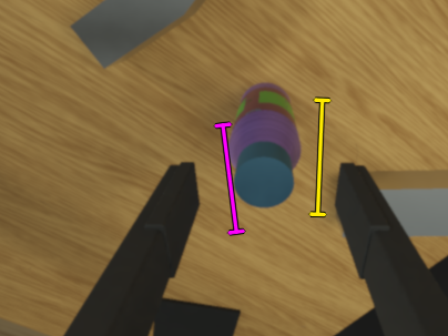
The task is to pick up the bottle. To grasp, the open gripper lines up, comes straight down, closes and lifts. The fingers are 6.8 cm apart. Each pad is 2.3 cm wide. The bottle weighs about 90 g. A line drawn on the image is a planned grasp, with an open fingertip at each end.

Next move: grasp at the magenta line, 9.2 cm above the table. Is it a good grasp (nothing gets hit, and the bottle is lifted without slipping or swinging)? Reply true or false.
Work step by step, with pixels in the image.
Open fingertips: [222, 125] and [236, 231]
Way in: clear.
The fingers overlap it by 1.8 cm from their tips.
They only catch its edge, so the first finger pushes it aside.
Answer: false
